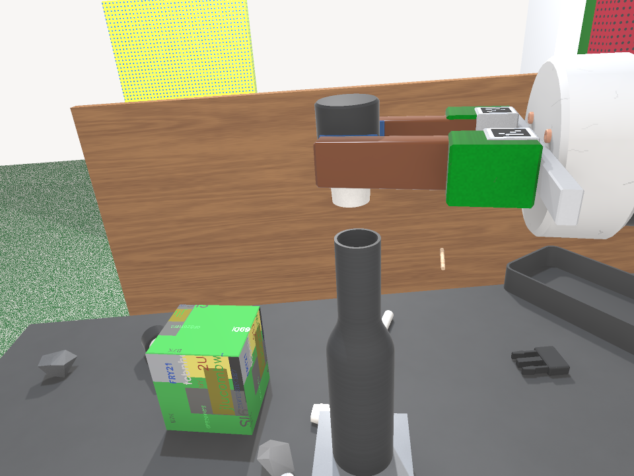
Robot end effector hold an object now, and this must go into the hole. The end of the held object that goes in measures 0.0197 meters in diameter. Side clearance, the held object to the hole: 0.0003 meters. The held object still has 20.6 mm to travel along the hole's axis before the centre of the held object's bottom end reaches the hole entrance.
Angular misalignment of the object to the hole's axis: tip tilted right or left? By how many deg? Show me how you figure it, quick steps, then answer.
Tip at (351,199)
30 mm back along its center line: (348,137)
If it were straight, that would be at (349,136)
The difference has a component of 1.0 px left
At about 2.26 px/mm, that's 1.0 / 2.26 = 0.4 mm
Its top leans asin(0.4 / 30) = 1° that way, so its tip points right
Answer: Right, 1 degree
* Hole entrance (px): (357,237)
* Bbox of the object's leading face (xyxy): [332, 192, 369, 207]
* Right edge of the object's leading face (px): (369,199)
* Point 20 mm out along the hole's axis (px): (356,200)
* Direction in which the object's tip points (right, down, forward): [0.08, 0.88, 0.46]
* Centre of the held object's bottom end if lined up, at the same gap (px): (356,198)
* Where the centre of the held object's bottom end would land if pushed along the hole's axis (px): (352,239)
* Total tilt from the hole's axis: 2 degrees
